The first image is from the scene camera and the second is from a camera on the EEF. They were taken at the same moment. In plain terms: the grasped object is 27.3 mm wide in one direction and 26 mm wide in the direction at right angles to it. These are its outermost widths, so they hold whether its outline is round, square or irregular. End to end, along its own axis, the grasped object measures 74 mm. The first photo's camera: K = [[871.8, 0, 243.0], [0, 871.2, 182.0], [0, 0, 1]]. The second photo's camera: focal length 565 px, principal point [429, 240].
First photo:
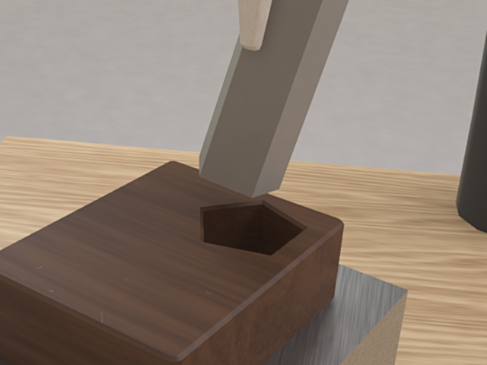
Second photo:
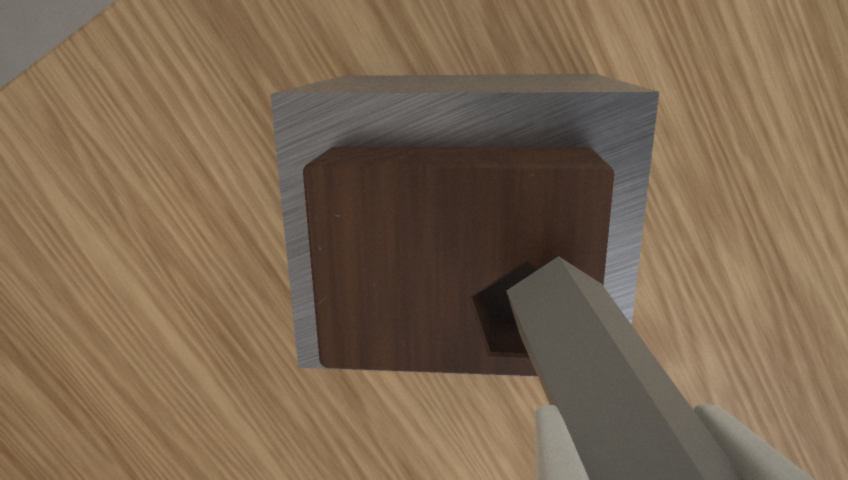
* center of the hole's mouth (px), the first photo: [248, 225]
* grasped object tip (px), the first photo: [235, 176]
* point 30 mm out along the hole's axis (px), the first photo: [256, 134]
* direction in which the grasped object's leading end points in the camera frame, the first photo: [-0.31, 0.89, 0.34]
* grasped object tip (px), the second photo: [552, 300]
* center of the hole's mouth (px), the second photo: [524, 315]
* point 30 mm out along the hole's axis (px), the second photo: [532, 368]
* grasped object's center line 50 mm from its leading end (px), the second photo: [630, 439]
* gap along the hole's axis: 11 mm
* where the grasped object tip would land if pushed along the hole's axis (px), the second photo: [548, 285]
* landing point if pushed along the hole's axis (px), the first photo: [233, 206]

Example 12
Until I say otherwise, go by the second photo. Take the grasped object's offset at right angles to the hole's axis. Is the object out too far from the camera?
No

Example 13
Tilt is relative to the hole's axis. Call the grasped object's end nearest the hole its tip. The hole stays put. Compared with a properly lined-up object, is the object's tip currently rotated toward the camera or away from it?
The tip is rotated 12° toward the camera.

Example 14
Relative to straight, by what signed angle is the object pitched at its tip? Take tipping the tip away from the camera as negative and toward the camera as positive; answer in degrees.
+12°

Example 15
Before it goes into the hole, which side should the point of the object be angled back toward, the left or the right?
It should be angled back toward the right.

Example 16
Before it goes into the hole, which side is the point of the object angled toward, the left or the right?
It's angled toward the left.
